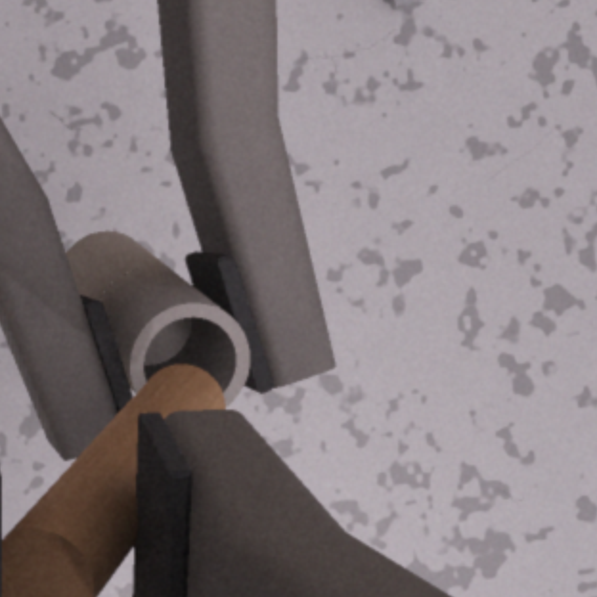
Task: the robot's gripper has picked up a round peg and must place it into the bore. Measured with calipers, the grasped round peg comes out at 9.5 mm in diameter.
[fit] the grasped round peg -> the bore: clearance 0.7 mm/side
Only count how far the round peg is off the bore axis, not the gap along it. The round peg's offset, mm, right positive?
-3 mm

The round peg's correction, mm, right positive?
3 mm

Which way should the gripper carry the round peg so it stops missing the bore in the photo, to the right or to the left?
It should carry it to the right.

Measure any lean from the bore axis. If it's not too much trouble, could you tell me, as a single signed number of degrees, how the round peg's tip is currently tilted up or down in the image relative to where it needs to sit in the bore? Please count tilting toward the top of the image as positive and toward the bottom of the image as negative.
+3°

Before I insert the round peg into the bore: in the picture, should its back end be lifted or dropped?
Lifted

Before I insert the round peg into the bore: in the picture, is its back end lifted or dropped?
Dropped

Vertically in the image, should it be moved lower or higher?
Higher

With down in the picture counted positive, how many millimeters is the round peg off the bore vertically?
3 mm

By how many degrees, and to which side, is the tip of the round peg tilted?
25° to the right
